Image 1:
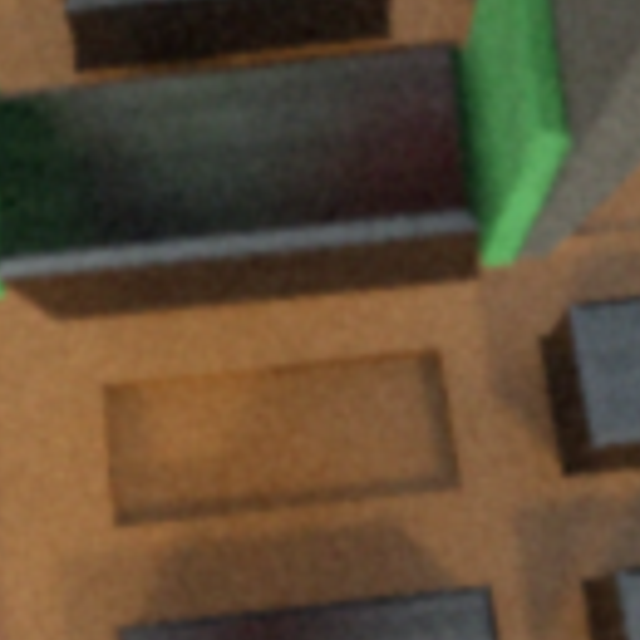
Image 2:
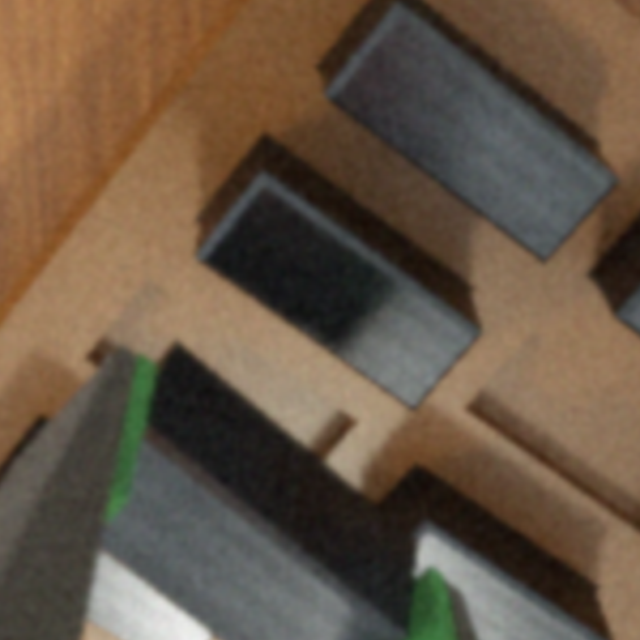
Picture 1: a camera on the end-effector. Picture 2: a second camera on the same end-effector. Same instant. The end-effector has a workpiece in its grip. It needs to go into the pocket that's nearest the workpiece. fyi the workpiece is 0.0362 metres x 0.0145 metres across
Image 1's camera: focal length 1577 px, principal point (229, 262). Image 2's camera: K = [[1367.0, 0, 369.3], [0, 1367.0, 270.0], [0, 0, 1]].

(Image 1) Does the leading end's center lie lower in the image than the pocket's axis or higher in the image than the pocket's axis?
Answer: higher
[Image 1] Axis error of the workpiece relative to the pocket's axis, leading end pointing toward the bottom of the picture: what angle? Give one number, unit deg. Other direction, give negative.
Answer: -4.6
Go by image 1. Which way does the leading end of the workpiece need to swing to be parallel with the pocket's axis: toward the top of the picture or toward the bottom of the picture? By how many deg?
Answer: 4.6° down
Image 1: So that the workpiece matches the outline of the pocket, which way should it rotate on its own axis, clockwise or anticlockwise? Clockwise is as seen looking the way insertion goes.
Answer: anticlockwise
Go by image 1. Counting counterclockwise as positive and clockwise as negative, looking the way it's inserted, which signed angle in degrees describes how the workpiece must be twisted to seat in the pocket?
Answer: 2.6°
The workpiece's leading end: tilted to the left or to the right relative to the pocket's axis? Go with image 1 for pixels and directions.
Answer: right
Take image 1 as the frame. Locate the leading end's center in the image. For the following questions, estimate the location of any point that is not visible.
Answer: (260, 221)
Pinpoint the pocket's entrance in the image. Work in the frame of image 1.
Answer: (279, 436)
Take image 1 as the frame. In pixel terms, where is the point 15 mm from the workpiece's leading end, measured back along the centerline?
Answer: (234, 175)
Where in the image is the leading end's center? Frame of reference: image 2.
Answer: (261, 478)
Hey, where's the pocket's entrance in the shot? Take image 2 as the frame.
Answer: (223, 390)
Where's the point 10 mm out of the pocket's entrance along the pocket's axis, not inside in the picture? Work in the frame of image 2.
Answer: (219, 424)
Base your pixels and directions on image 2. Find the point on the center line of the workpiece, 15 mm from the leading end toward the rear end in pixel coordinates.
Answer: (237, 548)
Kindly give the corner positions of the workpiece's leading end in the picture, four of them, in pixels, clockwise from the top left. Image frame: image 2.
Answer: (179, 346), (409, 535), (337, 602), (111, 420)
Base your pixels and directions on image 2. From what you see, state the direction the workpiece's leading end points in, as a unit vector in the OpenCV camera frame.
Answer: [0.09, -0.34, 0.93]
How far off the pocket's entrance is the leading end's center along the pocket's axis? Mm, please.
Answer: 40 mm
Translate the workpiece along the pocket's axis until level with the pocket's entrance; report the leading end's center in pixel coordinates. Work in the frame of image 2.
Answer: (267, 333)
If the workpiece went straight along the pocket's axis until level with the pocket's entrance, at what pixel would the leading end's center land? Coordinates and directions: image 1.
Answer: (263, 337)
